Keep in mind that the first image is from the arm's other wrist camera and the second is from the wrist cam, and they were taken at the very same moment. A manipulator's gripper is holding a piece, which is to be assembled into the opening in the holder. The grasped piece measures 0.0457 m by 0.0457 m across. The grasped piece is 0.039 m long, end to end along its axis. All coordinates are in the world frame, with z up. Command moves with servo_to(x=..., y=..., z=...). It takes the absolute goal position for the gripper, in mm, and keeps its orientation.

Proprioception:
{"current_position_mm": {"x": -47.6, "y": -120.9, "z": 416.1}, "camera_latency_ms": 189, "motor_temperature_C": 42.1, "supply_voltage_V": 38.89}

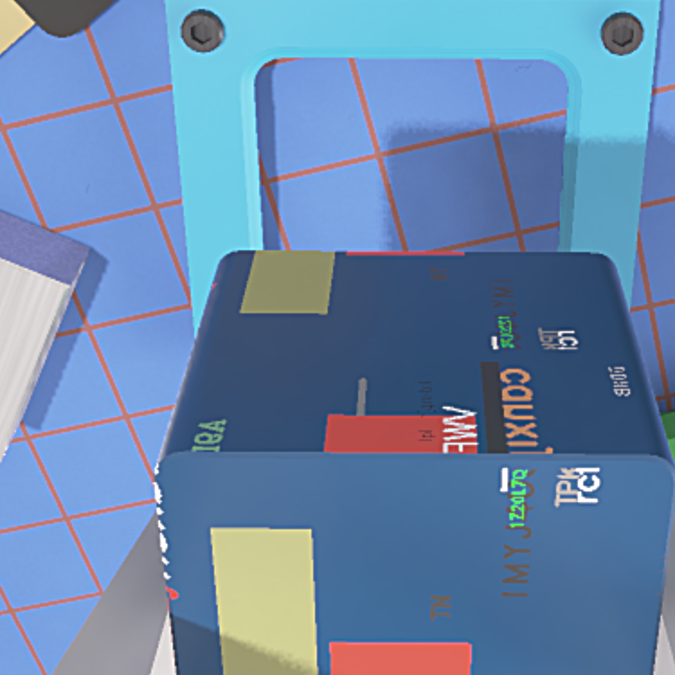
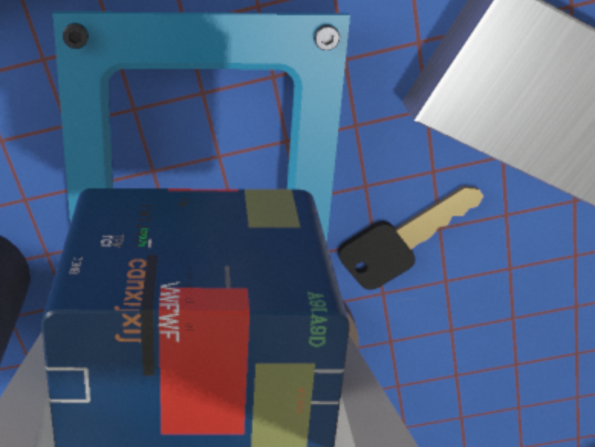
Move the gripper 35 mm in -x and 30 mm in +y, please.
servo_to(x=-82.6, y=-90.9, z=416.1)
